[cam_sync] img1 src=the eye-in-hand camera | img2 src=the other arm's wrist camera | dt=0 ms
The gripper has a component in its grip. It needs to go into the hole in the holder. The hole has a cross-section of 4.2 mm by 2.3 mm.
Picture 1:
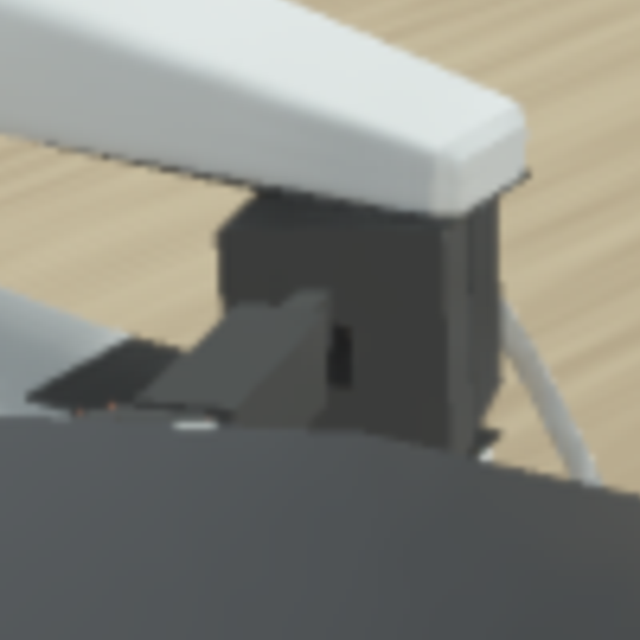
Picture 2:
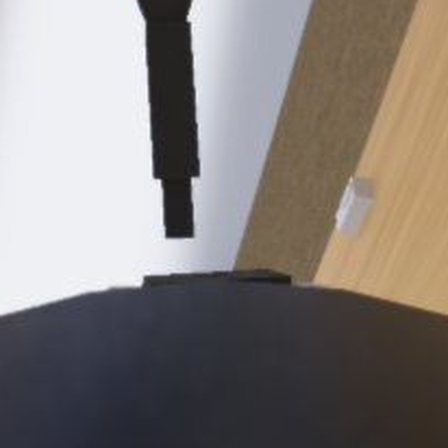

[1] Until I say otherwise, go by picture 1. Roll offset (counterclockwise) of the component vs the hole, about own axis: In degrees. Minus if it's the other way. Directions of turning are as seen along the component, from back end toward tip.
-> -3
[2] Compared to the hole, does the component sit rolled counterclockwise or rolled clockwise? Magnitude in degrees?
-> clockwise, 3°
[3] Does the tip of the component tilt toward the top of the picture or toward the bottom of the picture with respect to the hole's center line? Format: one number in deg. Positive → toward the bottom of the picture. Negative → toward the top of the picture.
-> 1
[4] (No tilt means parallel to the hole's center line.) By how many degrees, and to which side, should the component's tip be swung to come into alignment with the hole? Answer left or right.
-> 2 degrees, left
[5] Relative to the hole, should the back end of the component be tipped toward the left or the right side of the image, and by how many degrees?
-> Toward the right side, 2 degrees
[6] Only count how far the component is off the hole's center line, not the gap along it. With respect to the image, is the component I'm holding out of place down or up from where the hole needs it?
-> up
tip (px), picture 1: (314, 318)
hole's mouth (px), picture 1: (334, 356)
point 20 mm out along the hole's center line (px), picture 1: (262, 455)
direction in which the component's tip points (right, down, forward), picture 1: [0.43, -0.25, 0.87]
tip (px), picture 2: (179, 238)
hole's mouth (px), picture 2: (212, 275)
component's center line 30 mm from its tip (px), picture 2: (166, 10)
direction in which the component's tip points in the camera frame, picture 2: [0.06, 1.00, 0.08]
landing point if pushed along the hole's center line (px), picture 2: (181, 277)
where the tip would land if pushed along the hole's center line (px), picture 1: (331, 297)
